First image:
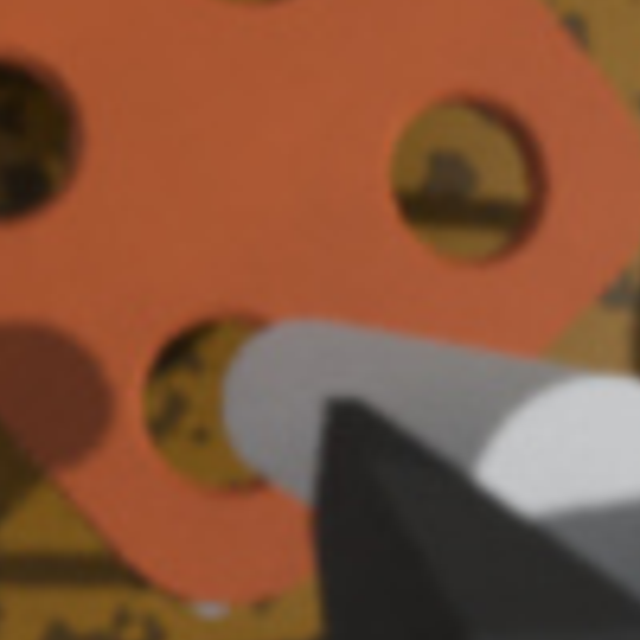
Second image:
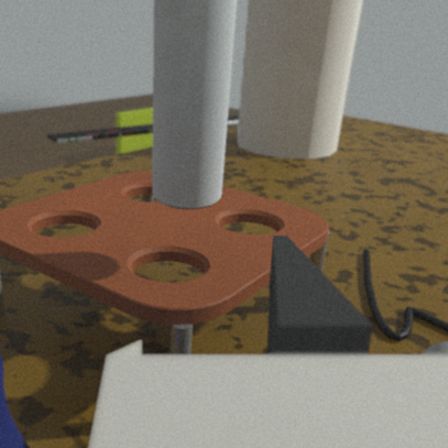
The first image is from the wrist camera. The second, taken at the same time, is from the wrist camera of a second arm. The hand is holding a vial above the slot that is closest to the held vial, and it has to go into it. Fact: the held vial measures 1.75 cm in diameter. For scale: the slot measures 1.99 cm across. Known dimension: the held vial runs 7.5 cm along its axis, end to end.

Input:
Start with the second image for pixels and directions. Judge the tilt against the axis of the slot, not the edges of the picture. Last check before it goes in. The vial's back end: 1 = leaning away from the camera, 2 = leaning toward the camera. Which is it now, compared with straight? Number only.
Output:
2
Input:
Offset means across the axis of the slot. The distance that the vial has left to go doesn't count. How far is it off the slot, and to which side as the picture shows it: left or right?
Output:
4.0 mm to the right
